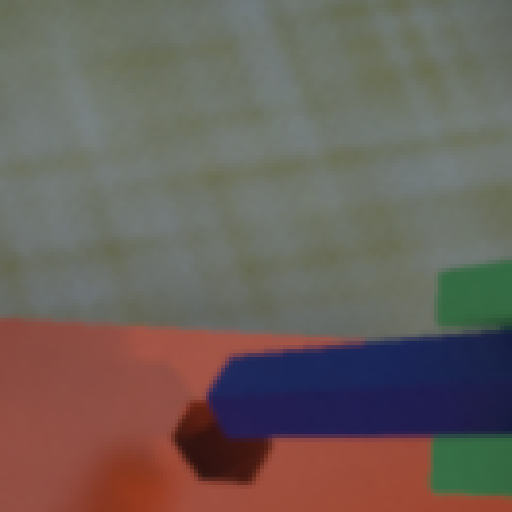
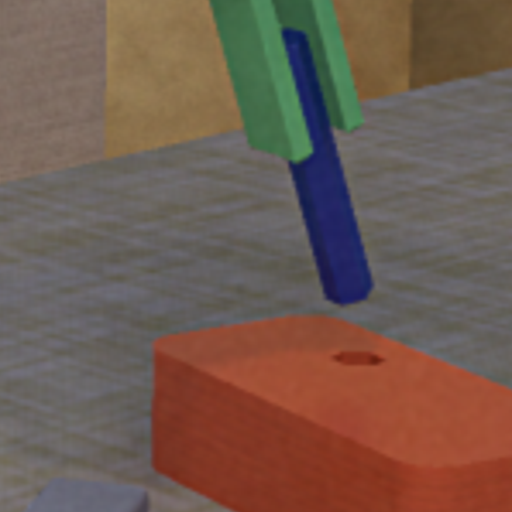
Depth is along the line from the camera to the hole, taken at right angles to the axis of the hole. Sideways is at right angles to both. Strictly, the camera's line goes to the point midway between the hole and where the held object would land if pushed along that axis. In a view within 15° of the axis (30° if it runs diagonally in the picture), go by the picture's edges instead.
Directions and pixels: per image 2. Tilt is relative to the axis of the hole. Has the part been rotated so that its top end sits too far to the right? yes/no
no
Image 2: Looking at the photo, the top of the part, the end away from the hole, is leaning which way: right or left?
left
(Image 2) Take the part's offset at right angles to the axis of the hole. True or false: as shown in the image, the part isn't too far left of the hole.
False
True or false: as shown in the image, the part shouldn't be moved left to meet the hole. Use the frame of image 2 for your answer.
True
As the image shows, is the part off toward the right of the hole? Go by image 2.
No
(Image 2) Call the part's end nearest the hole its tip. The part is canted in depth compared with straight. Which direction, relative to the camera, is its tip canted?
Away from the camera
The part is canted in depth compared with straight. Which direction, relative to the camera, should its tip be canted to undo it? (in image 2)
Toward the camera
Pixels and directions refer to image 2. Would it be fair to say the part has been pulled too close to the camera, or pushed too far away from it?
pushed
